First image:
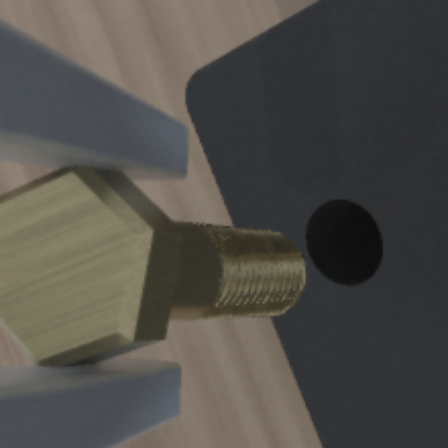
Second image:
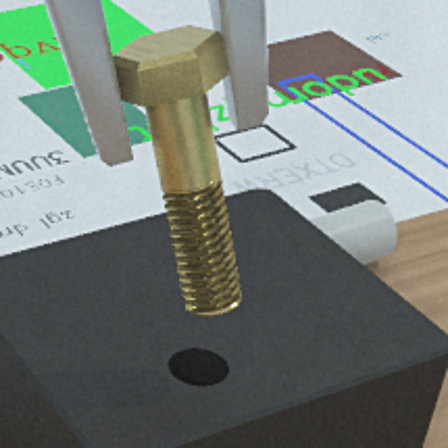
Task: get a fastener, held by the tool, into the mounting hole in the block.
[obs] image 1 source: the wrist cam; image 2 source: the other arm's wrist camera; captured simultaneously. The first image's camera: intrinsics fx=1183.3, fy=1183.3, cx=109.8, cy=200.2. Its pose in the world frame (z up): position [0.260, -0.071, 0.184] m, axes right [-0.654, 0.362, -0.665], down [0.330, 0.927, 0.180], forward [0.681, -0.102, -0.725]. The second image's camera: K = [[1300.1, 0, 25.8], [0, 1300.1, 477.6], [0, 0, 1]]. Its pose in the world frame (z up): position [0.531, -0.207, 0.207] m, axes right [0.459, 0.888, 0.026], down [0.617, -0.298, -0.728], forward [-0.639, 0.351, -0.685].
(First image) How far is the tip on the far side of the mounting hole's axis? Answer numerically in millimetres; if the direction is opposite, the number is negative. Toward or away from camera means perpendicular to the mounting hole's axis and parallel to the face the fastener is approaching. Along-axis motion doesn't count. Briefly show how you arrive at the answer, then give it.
The first image: tip at (267, 273), mounting hole at (343, 242)
The second image: tip at (213, 303), mounting hole at (198, 366)
Let g be the gap along the axis, d the offset away from the first image's camera, and s the offset downward in the first image
s ≈ 0.1 mm
In the first image it looks 11.1 mm out along the axis: 0.55 g + 0.83 d = 11.1
In the second image it looks 13.0 mm out along the axis: 0.79 g - 0.48 d + 0.38 s = 13.0
Solving: g = 17.5 mm, d = 1.8 mm
=> 1.8
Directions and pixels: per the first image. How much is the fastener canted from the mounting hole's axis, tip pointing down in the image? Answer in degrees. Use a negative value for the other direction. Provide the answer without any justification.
9
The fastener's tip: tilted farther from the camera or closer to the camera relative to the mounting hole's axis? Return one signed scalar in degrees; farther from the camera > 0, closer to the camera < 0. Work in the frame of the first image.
16
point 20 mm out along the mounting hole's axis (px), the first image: (265, 273)
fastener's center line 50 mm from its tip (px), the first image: (71, 266)
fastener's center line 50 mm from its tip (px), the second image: (168, 59)
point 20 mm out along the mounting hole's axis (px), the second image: (210, 288)
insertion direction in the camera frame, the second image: [-0.03, 0.73, 0.68]
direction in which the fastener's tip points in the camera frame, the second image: [0.24, 0.81, 0.53]
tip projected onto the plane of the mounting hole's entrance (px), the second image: (203, 371)
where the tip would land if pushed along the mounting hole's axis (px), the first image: (334, 247)
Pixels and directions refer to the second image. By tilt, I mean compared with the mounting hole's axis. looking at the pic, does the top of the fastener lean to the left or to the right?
left
